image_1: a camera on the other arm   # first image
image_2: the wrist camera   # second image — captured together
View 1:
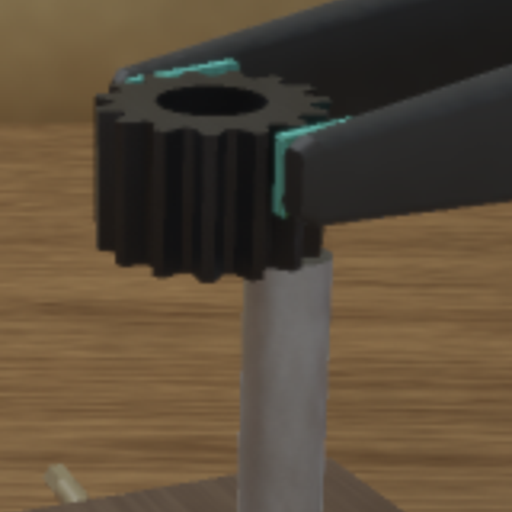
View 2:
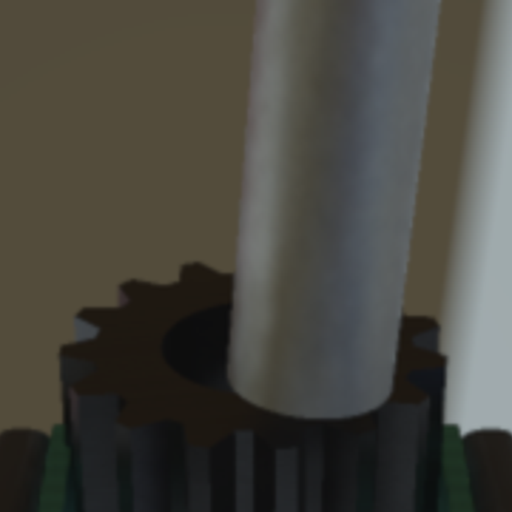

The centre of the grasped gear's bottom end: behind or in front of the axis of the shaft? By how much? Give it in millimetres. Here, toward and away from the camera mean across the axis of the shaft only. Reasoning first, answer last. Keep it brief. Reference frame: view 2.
View 2: leading end at (253, 345), shaft at (309, 379)
View 1: leading end at (208, 239), shaft at (288, 253)
Let g be the gap along the axis, d the offset away from view 2's camera, and s the offset to the right in view 2
s ≈ -4.3 mm
In view 2 it looks -2.1 mm out along the axis: 0.89 g - 0.45 d - 0.01 s = -2.1
In view 1 it looks -10.3 mm across the axis (right is positive): -0.71 d + 0.71 s = -10.3
Solving: g = 2.8 mm, d = 10.2 mm
Answer: 10.2 mm behind
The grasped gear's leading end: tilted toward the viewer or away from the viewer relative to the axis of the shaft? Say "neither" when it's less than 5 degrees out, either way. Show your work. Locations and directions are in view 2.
Leading end at (253, 345)
10 mm back along its center line: (253, 455)
If it were straight, that would be at (244, 458)
The difference has a component of 4.0 px away from the viewer
At about 6.19 px/mm, that's 4.0 / 6.19 = 0.6 mm
Its rear end leans asin(0.6 / 10) = 3° that way, so its leading end points toward the viewer
Answer: neither
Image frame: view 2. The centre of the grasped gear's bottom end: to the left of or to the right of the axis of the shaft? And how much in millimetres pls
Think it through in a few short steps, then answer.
Leading end at (253, 345), shaft at (309, 379)
Gap along the axis ≈ 2.8 mm
Pushed straight on, it lands at (256, 312)
Its miss has a component of 58.8 px to the left
Scale that way ≈ 13.62 px/mm
Offset = 58.8 / 13.62 = 4.3 mm
Answer: 4.3 mm left
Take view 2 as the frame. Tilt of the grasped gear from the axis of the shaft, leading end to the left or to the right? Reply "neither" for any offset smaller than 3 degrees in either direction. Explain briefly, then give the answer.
Leading end at (253, 345)
10 mm back along its center line: (253, 455)
If it were straight, that would be at (244, 458)
The difference has a component of 9.2 px to the right
At about 12.6 px/mm, that's 9.2 / 12.6 = 0.7 mm
Its rear end leans asin(0.7 / 10) = 4° that way, so its leading end points to the left
Answer: Left
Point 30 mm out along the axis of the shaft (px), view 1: (296, 26)
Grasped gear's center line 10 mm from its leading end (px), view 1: (210, 165)
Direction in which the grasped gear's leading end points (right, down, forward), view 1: [0.01, 0.94, 0.33]
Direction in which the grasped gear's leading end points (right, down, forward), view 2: [0.00, -0.84, -0.54]
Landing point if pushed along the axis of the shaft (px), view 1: (208, 259)
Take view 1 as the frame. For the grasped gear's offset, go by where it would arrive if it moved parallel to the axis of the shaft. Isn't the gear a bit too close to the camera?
Yes
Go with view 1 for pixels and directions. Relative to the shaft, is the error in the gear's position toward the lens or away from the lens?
Toward the lens
